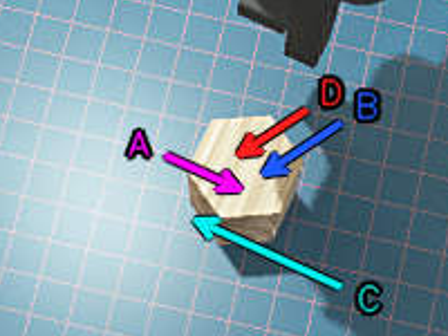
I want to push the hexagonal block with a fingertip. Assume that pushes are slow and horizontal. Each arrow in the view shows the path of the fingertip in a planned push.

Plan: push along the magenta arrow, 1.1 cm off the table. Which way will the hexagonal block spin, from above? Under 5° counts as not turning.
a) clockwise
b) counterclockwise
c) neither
c
